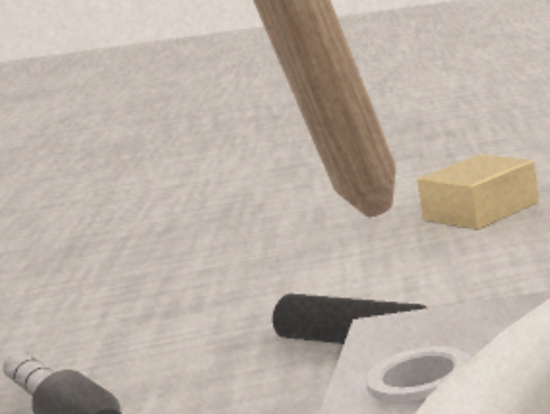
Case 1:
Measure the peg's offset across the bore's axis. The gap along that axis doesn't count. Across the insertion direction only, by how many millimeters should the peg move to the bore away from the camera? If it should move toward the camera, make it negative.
-6.8 mm
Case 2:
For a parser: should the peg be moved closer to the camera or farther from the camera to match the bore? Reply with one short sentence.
It should be moved closer to the camera.
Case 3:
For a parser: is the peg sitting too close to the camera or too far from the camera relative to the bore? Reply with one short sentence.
It is too far from the camera.
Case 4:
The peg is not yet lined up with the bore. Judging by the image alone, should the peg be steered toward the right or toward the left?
Toward the right
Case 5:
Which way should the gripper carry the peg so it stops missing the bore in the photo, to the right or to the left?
It should carry it to the right.
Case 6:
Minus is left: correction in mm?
2.3 mm
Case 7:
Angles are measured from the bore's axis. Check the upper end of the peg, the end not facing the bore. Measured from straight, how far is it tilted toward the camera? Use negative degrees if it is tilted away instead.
9°
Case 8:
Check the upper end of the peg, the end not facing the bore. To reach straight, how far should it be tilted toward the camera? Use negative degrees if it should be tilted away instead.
-9°
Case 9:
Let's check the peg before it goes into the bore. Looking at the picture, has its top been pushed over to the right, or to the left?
Left
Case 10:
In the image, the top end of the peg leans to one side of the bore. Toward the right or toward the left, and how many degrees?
Toward the left, 12°
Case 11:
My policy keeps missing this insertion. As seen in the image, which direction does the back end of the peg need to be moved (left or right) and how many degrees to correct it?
Right, 12 degrees
